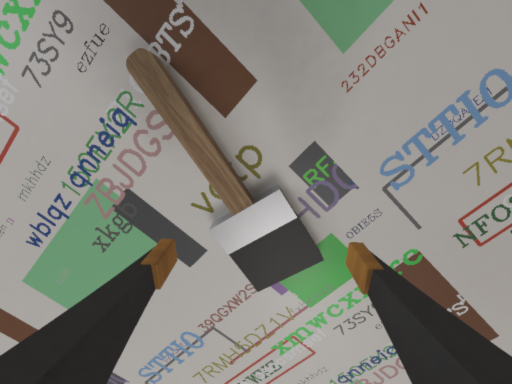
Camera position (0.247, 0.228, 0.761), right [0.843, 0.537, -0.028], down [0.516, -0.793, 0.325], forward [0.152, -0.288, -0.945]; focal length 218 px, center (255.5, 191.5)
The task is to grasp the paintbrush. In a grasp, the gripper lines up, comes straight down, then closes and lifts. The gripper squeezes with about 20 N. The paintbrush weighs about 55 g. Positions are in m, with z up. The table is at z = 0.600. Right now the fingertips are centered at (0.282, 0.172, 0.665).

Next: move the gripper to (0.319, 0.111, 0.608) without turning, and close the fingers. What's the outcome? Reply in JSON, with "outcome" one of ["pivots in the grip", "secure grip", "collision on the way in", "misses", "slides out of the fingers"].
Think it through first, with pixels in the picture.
Open fingertips: (208, 282) and (309, 284)
Their height above the table: 0.008 m
Way in: clear.
The fingers overlap it by 0.004 m from their tips.
They meet a corner or a slope.
That's too steep for friction to hold.
Answer: {"outcome": "slides out of the fingers"}

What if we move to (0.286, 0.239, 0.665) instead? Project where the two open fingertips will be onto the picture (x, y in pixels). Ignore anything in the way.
(250, 145) and (456, 147)

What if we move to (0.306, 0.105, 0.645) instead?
(175, 317) and (299, 320)

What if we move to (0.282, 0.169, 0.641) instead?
(188, 231) and (329, 234)
